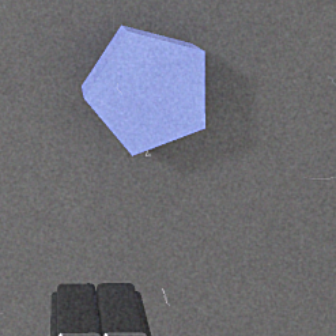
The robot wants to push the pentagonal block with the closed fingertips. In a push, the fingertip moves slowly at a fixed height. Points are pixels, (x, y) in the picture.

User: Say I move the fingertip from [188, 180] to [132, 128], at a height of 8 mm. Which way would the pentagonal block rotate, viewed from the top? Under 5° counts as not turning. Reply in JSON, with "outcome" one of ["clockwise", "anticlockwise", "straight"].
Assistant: {"outcome": "clockwise"}
